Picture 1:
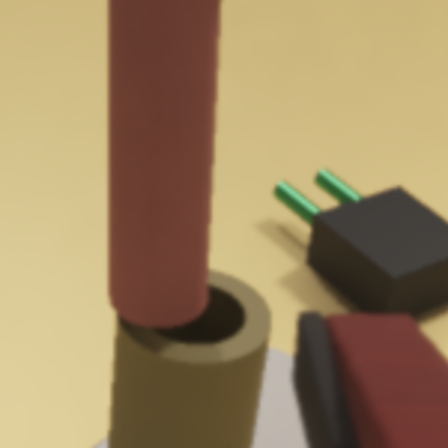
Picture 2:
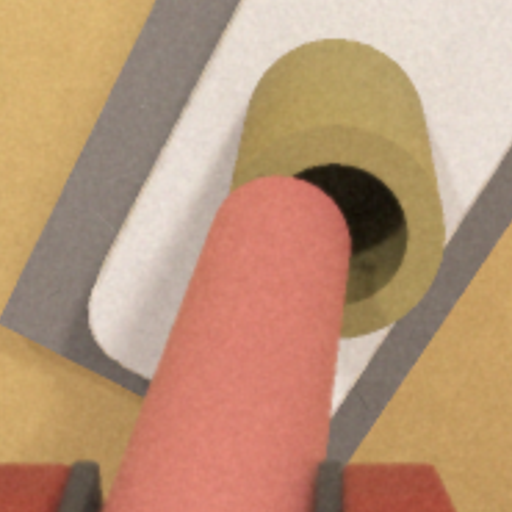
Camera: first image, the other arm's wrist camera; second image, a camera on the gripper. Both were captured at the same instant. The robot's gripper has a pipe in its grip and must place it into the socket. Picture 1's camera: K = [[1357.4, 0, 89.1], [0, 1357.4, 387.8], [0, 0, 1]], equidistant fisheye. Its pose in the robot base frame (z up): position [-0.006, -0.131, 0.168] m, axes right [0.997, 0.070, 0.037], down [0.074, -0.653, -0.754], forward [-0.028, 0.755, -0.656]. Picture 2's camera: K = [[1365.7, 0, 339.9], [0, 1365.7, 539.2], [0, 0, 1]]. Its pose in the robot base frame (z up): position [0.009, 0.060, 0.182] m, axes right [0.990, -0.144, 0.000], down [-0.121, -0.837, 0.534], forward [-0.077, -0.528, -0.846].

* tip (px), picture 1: (157, 297)
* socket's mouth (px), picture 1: (194, 312)
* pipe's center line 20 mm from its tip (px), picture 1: (161, 170)
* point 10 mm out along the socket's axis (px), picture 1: (200, 252)
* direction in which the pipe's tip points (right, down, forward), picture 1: [0.01, 0.76, 0.65]
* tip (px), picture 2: (279, 245)
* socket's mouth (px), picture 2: (334, 236)
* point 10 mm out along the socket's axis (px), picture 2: (333, 275)
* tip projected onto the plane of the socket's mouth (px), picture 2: (280, 239)
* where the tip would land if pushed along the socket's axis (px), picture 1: (156, 307)

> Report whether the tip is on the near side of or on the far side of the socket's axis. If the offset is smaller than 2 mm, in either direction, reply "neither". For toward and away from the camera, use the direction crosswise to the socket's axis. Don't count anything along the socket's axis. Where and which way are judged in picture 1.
neither

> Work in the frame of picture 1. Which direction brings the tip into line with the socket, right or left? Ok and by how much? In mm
5.1 mm right

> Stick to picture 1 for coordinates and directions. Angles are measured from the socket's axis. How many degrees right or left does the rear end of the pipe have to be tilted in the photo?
3° right.

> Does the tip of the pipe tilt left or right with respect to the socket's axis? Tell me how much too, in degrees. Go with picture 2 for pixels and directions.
3 degrees right

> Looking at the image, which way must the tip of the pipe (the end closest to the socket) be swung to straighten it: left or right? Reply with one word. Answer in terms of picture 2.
left
